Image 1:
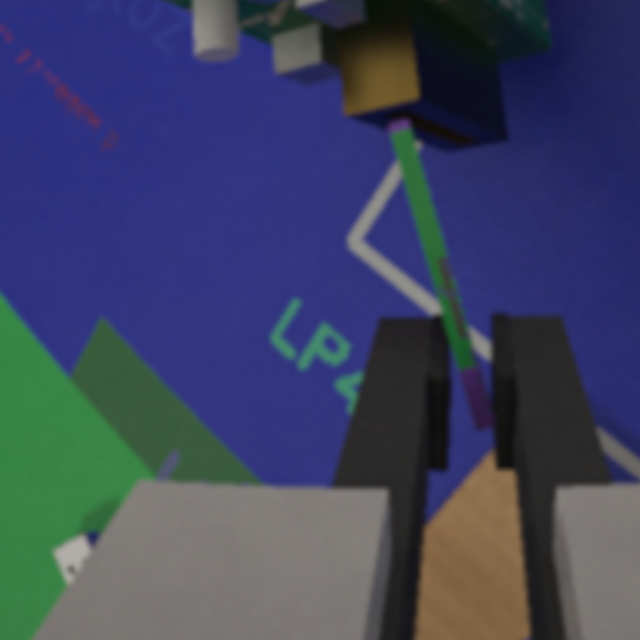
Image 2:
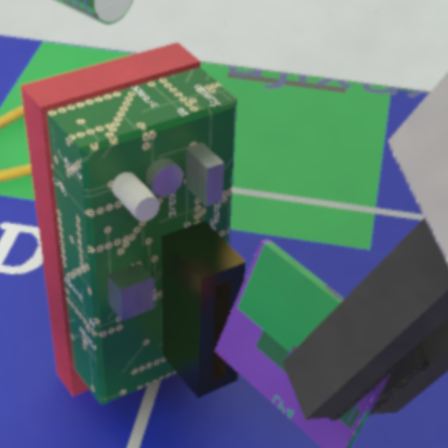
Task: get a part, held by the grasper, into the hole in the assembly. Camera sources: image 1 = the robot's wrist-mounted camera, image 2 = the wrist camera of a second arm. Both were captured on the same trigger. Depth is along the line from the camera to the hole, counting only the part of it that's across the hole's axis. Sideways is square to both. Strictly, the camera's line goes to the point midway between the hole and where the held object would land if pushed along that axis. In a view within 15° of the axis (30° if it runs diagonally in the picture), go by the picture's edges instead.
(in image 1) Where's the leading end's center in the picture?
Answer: [406, 145]
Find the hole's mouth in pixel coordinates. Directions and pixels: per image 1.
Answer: [435, 129]
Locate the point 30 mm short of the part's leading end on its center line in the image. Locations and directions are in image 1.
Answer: [479, 400]
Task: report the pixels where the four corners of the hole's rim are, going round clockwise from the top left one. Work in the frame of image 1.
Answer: [379, 115], [405, 109], [482, 141], [459, 146]
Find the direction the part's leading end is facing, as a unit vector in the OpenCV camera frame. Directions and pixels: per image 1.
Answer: [-0.28, -0.95, 0.15]
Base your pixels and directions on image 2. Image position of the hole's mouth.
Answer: [220, 333]
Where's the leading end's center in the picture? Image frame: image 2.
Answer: [240, 296]
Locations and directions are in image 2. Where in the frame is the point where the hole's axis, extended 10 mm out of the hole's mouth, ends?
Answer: [250, 366]
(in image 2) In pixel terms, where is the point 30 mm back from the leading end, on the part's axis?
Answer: [362, 399]
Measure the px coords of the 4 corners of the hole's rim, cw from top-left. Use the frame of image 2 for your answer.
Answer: [215, 286], [231, 280], [225, 375], [211, 382]
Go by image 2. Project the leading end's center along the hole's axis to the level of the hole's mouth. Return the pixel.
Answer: [227, 283]
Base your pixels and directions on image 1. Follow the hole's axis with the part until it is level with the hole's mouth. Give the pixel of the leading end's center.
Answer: [402, 111]
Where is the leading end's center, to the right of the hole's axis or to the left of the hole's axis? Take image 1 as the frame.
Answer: left
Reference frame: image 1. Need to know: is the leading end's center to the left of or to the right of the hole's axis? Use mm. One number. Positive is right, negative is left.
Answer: -3.8
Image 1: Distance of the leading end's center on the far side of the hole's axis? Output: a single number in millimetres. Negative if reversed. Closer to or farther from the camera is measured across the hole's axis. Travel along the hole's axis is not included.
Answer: -11.6
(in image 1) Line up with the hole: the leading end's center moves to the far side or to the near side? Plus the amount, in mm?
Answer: far side, 11.6 mm
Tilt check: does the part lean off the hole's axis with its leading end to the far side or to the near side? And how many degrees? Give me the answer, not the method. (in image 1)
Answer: 0°
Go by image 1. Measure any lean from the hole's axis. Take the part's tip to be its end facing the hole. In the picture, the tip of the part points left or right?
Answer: left
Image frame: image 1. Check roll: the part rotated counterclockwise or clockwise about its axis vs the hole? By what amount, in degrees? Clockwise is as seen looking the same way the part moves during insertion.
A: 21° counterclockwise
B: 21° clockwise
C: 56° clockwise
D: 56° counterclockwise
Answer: B
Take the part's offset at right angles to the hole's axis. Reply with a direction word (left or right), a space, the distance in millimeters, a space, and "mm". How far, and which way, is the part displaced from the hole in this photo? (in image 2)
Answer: right 7.2 mm
